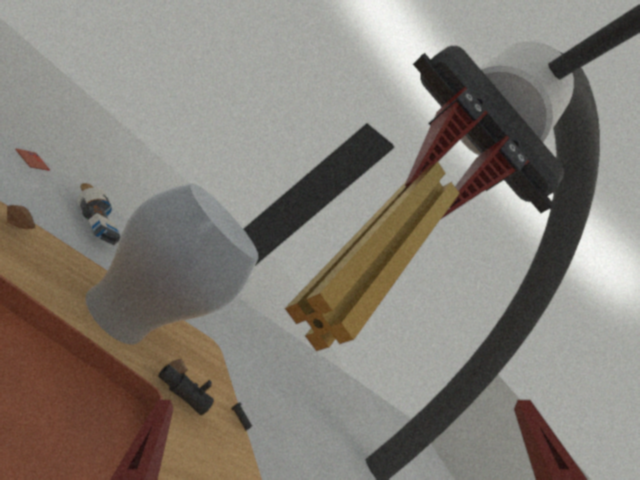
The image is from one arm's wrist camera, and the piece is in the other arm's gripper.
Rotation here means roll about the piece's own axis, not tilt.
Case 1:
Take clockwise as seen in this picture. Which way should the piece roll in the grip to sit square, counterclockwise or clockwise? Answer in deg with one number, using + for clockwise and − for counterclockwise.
-8
